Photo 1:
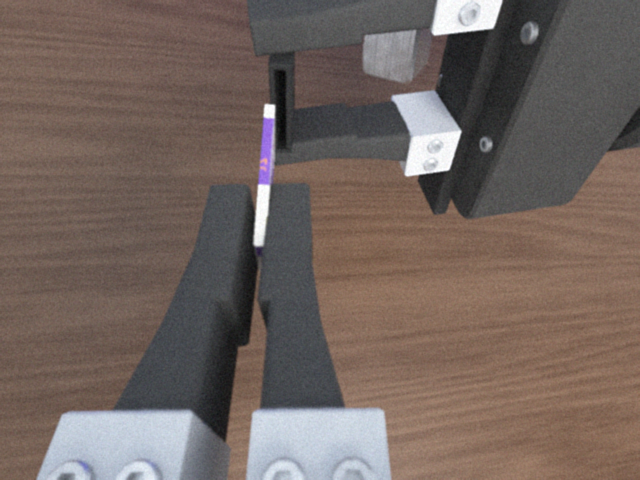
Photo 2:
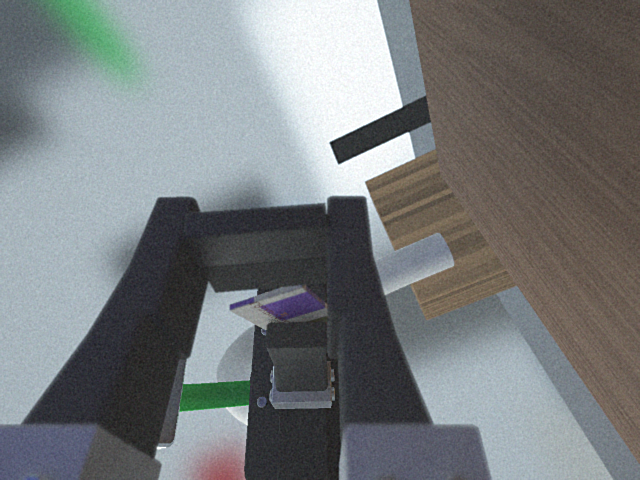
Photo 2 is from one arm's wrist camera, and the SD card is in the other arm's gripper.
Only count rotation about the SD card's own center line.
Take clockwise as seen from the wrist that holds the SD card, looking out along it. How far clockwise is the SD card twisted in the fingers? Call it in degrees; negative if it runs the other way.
8
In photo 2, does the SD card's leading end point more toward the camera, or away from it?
toward
